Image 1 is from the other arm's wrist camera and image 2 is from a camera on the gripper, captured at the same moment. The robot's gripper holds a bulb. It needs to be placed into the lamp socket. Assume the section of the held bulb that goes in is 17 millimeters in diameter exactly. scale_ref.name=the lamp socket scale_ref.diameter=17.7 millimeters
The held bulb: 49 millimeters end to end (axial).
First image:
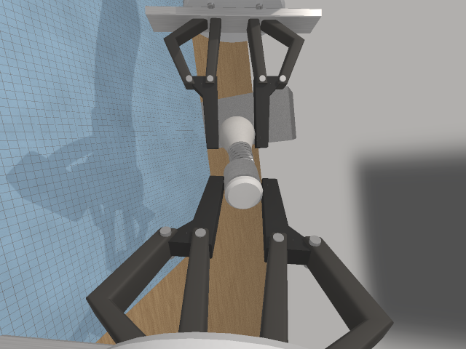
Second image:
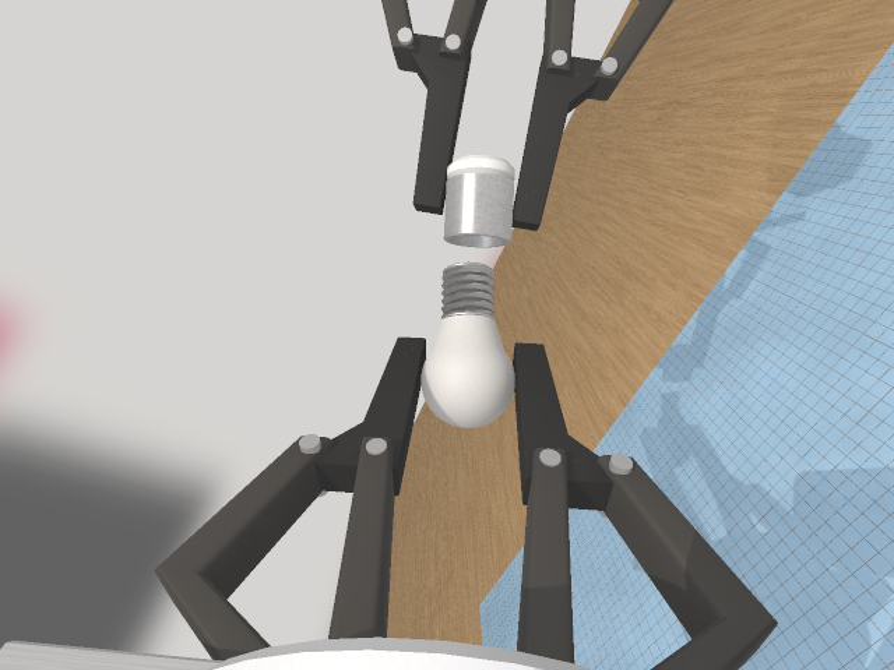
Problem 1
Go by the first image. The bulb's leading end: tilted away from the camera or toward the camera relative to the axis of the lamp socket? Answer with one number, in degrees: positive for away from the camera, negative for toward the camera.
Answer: 15
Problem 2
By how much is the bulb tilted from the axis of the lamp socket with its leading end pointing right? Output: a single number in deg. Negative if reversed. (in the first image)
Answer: 0
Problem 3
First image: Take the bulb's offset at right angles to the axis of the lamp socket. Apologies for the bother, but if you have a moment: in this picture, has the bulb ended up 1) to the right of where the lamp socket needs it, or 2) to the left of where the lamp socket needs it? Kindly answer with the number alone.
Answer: 1
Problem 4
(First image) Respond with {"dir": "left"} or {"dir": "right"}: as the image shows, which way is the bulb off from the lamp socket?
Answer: {"dir": "right"}
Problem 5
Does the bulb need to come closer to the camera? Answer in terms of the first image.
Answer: Yes.
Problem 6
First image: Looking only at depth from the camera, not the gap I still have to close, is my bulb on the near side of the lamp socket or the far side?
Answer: It's on the far side.
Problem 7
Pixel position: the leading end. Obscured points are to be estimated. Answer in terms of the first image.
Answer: (242, 167)
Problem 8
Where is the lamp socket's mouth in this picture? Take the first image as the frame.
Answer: (240, 173)
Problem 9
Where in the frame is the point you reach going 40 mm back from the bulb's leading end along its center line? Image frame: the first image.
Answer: (235, 131)
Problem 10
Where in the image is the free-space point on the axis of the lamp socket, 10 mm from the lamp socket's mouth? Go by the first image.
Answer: (239, 165)
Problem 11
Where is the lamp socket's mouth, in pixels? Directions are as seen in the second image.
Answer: (477, 241)
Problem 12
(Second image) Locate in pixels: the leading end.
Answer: (468, 271)
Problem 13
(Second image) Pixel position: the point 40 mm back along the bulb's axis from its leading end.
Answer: (467, 396)
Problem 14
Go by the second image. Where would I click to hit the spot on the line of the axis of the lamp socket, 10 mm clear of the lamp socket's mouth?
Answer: (475, 273)
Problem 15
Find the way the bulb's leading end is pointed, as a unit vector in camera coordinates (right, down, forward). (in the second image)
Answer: [0.01, -0.97, 0.24]
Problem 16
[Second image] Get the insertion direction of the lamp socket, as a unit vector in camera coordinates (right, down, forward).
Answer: [0.05, -1.00, -0.01]
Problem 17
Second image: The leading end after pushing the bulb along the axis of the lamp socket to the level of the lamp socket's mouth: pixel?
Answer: (469, 242)
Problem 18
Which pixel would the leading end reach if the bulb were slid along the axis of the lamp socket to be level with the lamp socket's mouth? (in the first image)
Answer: (244, 175)
